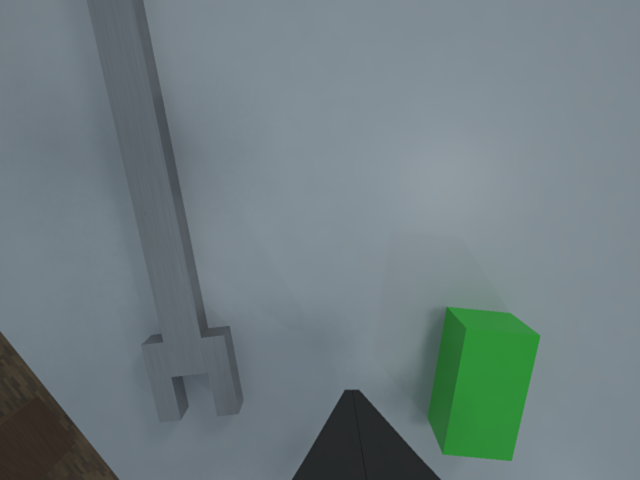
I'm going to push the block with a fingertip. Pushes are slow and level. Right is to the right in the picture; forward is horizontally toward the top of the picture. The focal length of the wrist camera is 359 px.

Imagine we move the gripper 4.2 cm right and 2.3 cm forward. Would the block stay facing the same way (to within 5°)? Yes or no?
No

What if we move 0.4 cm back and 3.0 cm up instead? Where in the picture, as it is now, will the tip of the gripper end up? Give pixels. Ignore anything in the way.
(359, 477)
